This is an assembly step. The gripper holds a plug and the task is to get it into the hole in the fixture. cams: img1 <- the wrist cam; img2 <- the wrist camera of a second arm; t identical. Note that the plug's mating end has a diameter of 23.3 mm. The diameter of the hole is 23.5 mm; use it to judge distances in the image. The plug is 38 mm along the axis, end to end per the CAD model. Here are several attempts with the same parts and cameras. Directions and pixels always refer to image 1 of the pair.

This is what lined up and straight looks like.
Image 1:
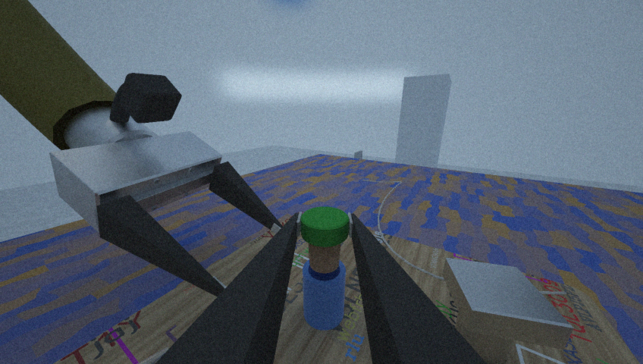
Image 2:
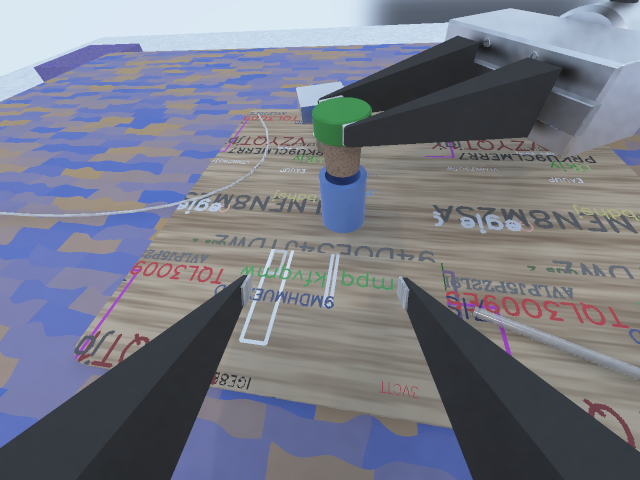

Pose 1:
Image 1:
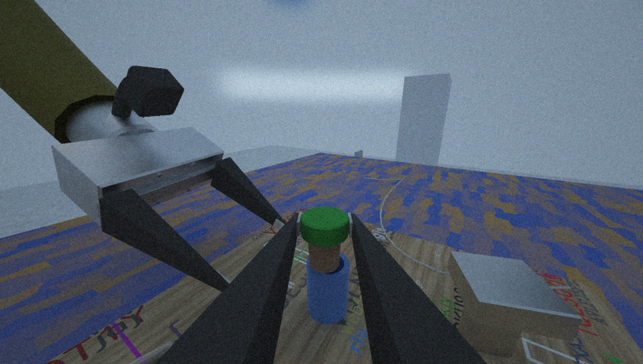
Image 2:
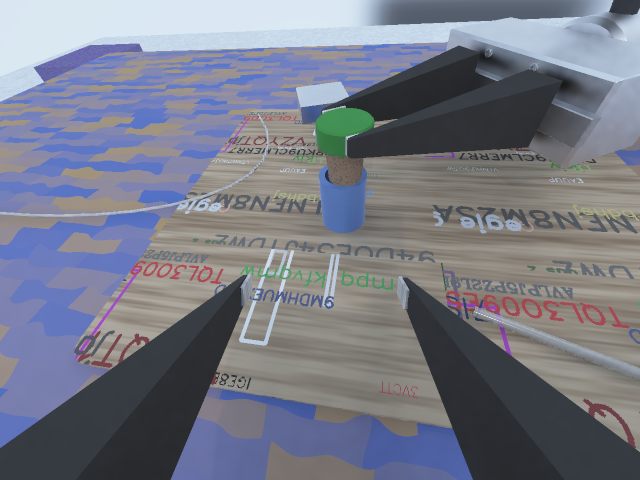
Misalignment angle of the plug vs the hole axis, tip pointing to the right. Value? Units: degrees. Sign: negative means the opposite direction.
0.0
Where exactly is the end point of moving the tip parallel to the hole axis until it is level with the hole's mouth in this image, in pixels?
(324, 262)
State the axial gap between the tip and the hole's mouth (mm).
0

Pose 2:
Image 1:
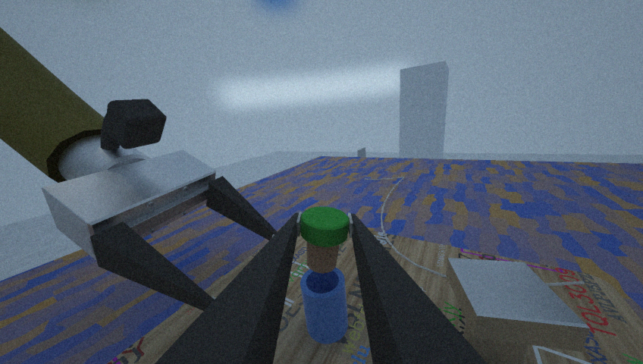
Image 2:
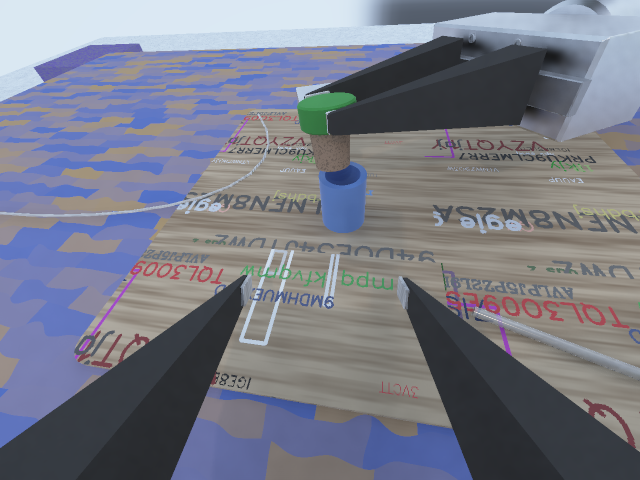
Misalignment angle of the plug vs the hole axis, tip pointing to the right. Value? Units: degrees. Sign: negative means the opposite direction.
-9.6
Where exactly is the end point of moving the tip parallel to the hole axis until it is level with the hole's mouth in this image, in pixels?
(322, 273)
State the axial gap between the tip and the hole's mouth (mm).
10

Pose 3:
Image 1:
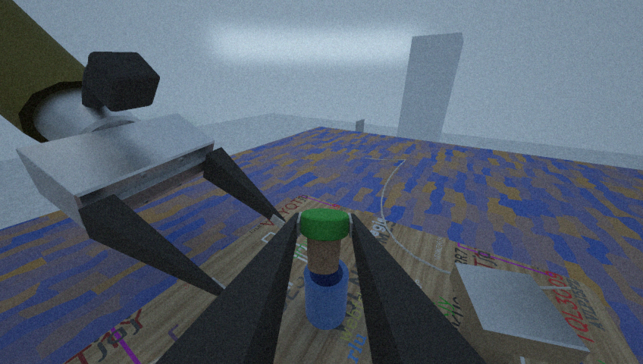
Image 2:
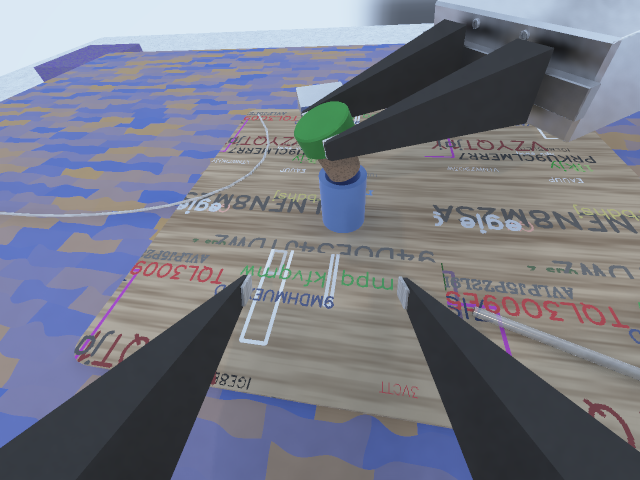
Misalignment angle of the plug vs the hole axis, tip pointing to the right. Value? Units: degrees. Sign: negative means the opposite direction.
-1.6
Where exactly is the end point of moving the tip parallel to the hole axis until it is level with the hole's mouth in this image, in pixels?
(322, 272)
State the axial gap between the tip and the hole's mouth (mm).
5

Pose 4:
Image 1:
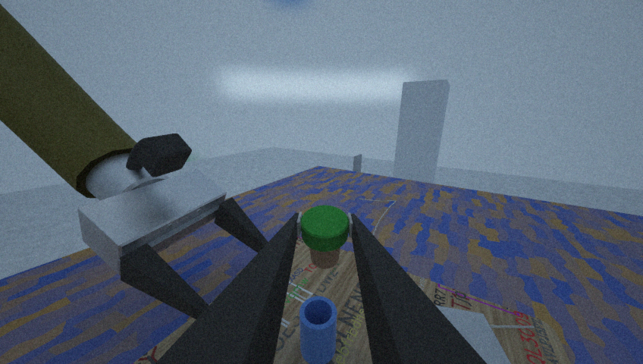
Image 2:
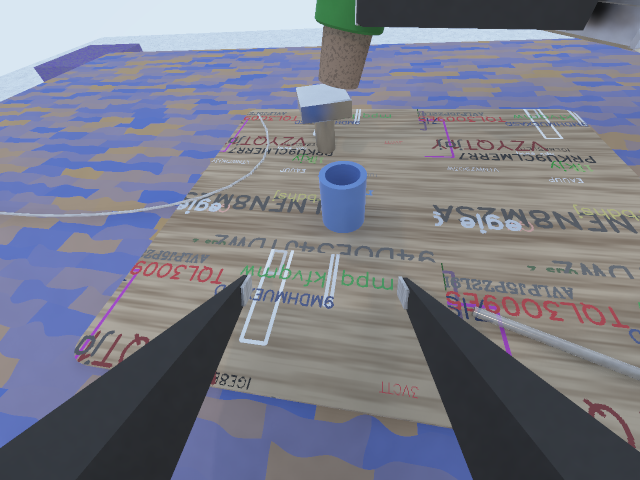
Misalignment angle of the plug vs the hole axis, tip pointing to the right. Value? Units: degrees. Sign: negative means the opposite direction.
1.1
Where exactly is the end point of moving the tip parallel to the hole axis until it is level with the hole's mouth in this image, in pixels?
(324, 312)
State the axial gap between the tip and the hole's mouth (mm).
55
